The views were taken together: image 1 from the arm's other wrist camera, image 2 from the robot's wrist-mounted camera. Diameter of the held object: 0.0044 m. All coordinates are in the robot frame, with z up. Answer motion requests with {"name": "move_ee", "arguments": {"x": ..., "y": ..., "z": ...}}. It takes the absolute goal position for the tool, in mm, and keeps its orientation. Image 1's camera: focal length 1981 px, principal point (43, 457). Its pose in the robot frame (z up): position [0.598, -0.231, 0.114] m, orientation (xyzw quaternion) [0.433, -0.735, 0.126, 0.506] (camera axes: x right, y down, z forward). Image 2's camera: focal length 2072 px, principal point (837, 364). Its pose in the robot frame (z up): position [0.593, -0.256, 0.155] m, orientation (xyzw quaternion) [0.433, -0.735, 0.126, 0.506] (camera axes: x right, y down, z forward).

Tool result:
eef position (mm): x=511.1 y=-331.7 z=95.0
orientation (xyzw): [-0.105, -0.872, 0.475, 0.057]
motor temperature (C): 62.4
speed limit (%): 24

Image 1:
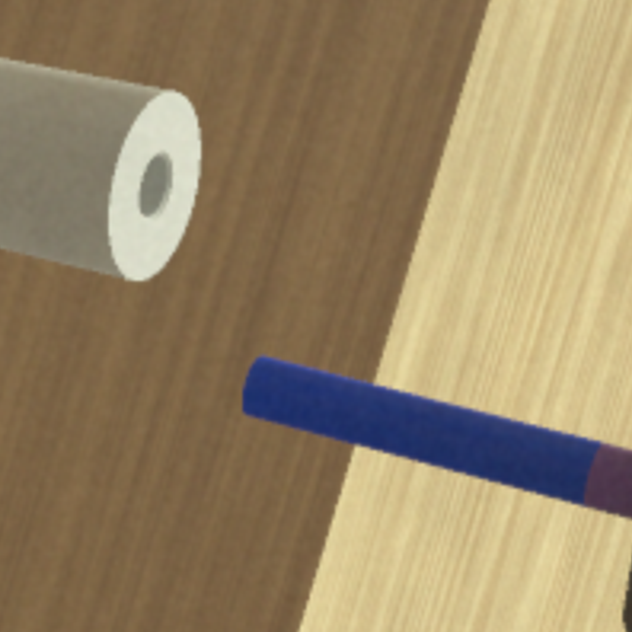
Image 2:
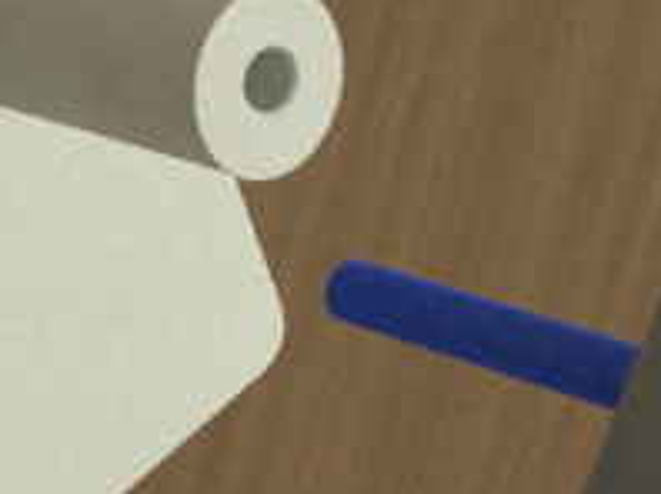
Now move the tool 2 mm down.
{"name": "move_ee", "arguments": {"x": 511.1, "y": -331.7, "z": 93.0}}
